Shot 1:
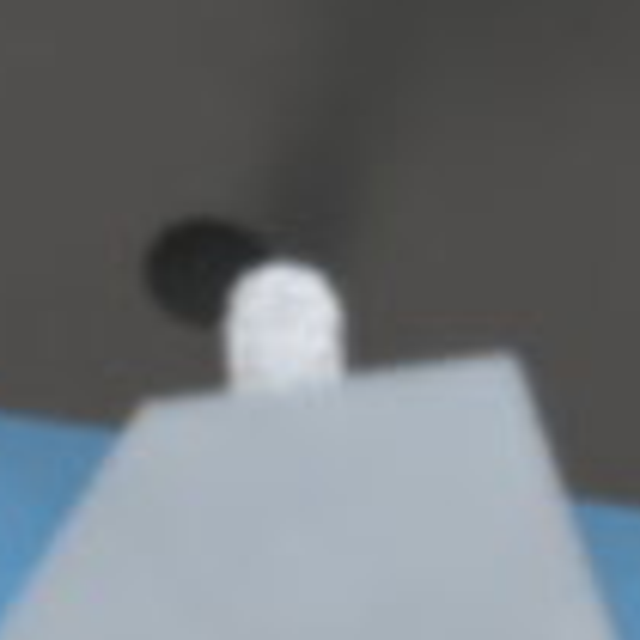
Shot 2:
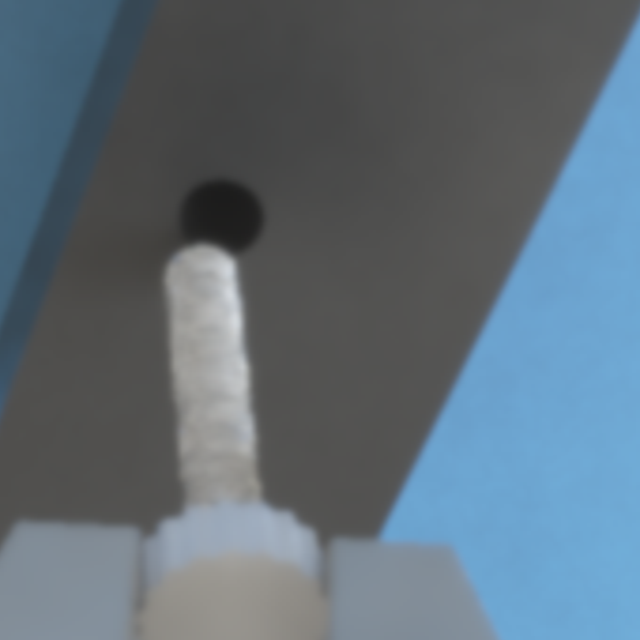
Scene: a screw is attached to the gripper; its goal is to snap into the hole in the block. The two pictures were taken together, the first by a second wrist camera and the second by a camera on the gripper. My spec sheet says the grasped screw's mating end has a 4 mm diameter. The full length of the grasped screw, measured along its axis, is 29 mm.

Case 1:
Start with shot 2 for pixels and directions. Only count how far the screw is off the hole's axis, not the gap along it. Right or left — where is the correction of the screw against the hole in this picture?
Right
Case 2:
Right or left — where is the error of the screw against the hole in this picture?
Left
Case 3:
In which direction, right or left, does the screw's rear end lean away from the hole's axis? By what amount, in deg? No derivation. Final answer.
Right, 6°
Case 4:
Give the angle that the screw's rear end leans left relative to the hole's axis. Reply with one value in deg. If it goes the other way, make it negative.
-6
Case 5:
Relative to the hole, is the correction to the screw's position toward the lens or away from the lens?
Toward the lens
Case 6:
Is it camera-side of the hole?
No.
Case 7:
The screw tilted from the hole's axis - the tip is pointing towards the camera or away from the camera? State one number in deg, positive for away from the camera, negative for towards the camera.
-8
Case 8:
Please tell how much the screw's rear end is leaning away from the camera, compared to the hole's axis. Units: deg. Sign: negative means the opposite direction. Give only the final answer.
8
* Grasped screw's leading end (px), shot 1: (283, 311)
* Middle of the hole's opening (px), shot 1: (209, 273)
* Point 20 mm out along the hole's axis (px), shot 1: (146, 604)
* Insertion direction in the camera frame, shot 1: [0.08, -0.59, 0.80]
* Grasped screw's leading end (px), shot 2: (200, 273)
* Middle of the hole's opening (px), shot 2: (221, 218)
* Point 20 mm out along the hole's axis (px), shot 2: (207, 399)
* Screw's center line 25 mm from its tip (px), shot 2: (229, 570)
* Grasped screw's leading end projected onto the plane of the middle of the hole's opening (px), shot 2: (201, 259)
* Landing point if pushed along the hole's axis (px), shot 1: (287, 287)
